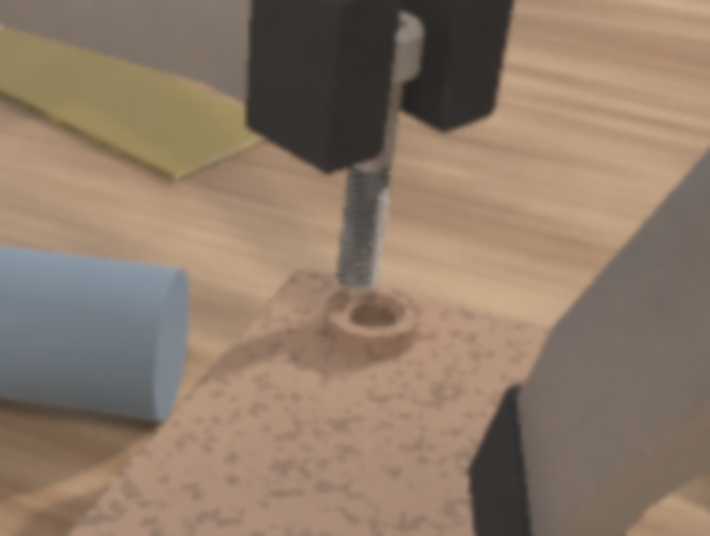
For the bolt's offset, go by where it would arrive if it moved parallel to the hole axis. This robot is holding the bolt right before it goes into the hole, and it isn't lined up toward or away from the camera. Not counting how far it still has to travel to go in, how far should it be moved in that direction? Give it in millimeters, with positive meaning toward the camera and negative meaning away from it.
+3.8 mm

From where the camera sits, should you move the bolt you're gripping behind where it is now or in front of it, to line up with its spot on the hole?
In front

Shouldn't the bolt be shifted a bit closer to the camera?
Yes

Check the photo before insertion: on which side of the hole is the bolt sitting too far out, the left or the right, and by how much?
The left, 2.6 mm

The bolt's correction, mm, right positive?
2.6 mm
